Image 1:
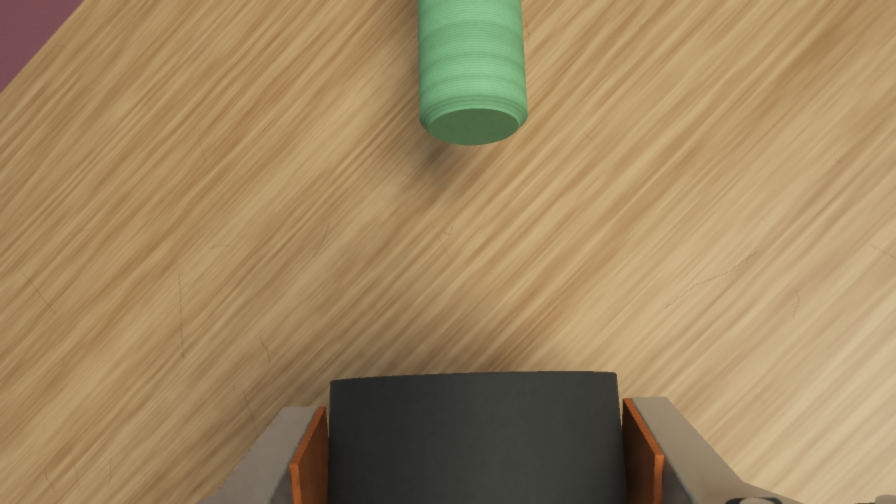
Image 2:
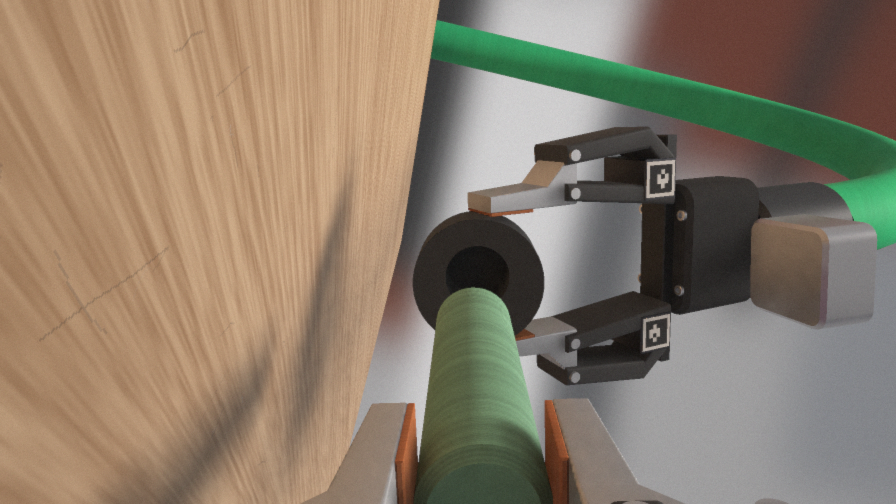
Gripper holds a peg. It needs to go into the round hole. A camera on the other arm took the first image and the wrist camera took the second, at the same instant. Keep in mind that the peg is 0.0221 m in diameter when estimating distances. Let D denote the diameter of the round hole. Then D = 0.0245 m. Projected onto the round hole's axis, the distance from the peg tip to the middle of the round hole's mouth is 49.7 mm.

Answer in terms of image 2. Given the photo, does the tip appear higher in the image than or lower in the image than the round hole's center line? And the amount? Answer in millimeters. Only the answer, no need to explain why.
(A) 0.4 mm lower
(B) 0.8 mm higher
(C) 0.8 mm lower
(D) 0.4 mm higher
C
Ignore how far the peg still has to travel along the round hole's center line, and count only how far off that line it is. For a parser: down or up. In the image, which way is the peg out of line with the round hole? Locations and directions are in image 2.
down
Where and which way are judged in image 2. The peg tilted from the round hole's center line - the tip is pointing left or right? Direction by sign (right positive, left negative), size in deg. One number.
-1
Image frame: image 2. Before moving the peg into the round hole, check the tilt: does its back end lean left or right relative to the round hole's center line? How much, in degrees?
1 degree right
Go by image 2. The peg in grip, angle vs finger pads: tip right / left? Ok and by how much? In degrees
1 degree left
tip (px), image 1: (473, 128)
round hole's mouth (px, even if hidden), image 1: (487, 377)
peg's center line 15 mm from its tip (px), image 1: (471, 61)
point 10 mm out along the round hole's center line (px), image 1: (485, 322)
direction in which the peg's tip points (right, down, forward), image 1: [0.03, 0.97, -0.23]
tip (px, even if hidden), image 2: (473, 321)
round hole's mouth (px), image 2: (477, 277)
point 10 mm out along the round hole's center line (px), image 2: (477, 284)
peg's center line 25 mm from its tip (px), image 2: (474, 351)
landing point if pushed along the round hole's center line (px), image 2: (472, 279)
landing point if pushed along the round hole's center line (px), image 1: (483, 378)
